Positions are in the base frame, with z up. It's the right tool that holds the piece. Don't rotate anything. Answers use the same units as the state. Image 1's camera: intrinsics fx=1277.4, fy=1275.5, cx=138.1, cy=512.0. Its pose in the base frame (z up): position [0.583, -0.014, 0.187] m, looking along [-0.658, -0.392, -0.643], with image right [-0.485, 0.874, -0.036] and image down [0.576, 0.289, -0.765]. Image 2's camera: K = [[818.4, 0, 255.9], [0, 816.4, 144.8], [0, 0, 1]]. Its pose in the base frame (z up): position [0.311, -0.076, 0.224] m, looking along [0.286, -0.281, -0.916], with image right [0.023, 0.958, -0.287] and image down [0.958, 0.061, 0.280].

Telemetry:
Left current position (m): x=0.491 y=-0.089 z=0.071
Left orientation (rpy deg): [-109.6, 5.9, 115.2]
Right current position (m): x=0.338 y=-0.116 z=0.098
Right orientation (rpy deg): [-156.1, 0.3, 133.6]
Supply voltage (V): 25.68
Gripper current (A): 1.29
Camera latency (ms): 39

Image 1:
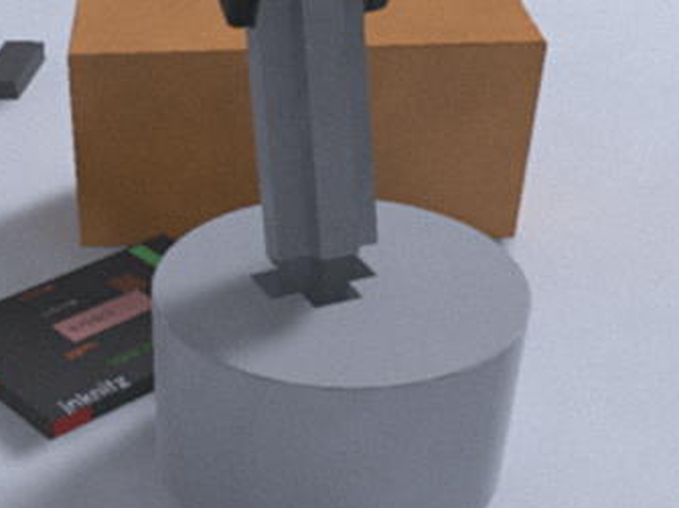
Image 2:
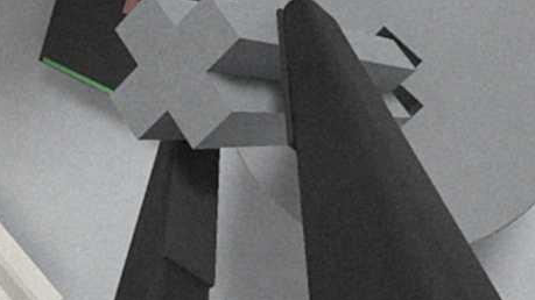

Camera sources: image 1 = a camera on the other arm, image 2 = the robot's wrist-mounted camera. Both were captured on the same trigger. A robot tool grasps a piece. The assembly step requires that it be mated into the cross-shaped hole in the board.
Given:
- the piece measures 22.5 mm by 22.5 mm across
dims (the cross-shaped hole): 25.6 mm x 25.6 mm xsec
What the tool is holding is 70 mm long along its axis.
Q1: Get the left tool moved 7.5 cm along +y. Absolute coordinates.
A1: x=0.491 y=-0.014 z=0.071

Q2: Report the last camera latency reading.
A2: 39 ms

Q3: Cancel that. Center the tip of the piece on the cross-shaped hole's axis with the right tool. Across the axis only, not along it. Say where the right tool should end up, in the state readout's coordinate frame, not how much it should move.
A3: x=0.338 y=-0.117 z=0.098
